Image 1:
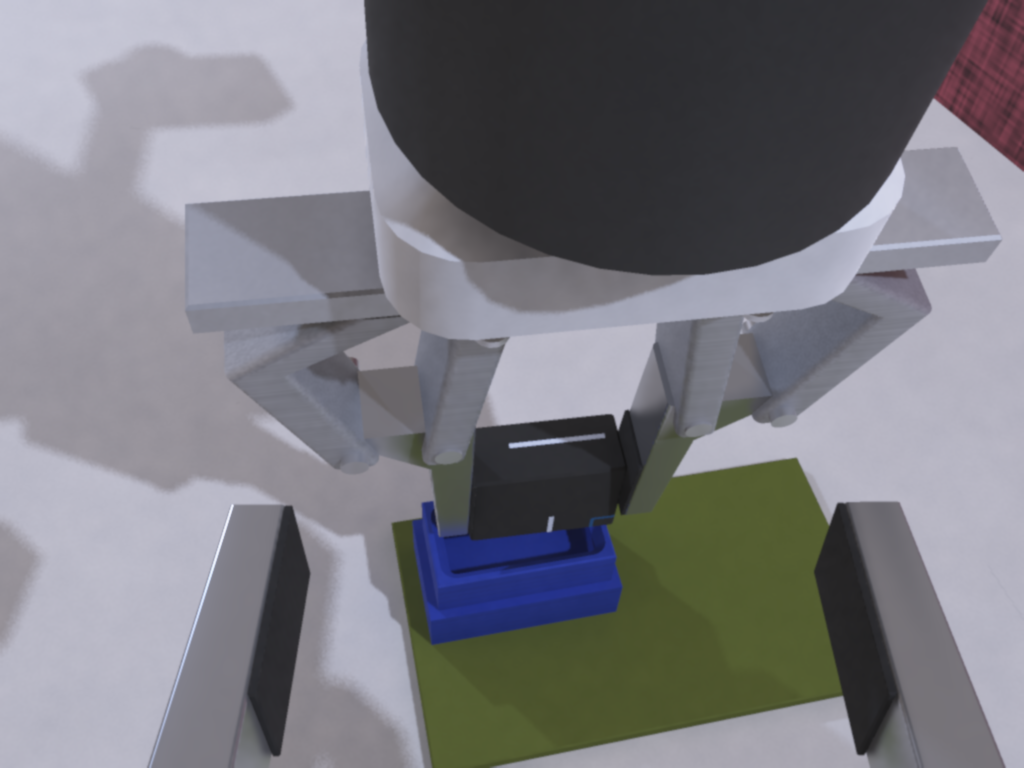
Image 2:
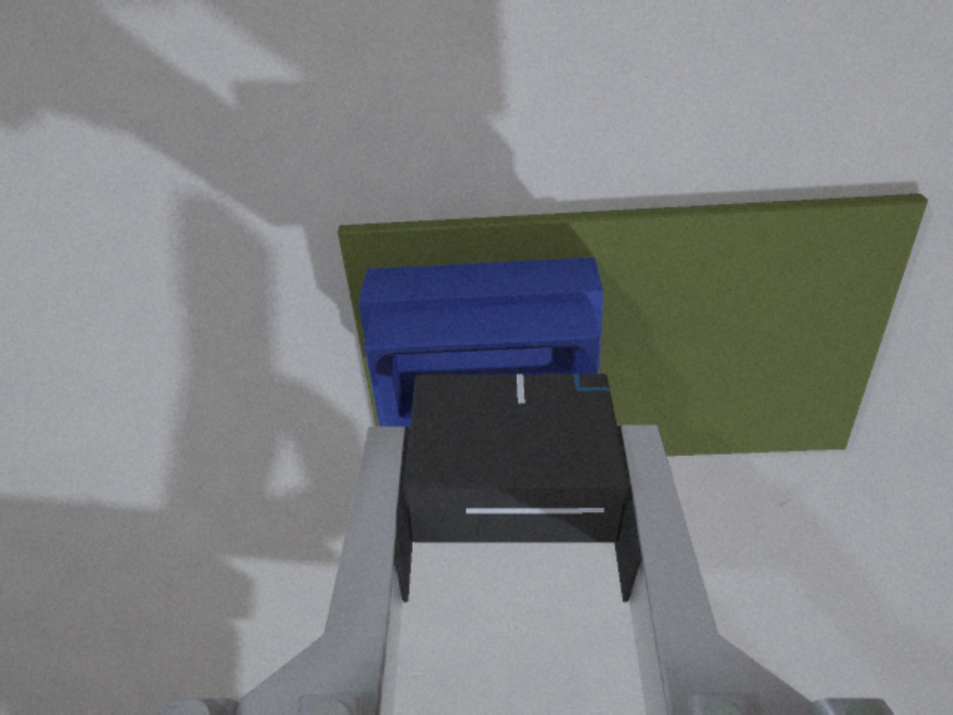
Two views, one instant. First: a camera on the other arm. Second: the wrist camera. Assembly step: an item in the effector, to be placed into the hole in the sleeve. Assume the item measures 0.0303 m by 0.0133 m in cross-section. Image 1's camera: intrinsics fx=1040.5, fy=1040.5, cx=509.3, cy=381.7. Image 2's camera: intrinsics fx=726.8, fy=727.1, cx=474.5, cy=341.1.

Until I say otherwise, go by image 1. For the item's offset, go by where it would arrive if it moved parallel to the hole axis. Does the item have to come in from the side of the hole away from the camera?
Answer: Yes
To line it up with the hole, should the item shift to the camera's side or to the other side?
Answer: the camera's side
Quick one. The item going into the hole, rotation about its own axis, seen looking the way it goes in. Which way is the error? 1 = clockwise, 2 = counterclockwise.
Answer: 1
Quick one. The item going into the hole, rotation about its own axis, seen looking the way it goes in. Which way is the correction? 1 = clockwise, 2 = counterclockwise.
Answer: 2
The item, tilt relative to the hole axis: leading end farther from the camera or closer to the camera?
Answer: farther
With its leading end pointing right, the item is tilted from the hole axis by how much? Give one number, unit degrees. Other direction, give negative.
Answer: -1
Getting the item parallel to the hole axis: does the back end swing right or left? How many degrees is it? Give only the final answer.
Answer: 1° left
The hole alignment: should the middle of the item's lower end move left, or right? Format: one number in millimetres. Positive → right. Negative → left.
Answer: -3.6
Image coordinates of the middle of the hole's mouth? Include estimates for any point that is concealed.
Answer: [517, 528]
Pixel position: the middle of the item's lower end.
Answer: [537, 505]
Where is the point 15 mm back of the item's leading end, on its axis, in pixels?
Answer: [542, 468]
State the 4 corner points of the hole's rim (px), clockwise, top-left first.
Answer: [439, 511], [580, 489], [597, 545], [451, 570]
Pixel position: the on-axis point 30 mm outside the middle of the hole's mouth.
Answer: [524, 445]
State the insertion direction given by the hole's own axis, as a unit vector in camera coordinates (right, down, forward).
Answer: [-0.04, 0.64, 0.77]
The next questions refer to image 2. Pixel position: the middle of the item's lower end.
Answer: [510, 402]
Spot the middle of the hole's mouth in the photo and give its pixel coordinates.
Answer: [484, 391]
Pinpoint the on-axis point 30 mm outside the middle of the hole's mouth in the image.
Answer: [484, 534]
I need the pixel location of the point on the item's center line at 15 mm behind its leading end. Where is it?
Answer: [513, 474]
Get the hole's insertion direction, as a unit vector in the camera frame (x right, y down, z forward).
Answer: [0.01, -0.59, 0.80]
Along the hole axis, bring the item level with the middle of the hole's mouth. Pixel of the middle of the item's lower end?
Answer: [509, 382]
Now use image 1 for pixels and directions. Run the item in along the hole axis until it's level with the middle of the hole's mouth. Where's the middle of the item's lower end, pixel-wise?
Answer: [535, 518]
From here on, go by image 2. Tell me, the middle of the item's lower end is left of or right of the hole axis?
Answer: right
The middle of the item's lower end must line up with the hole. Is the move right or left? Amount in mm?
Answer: 4.3 mm left
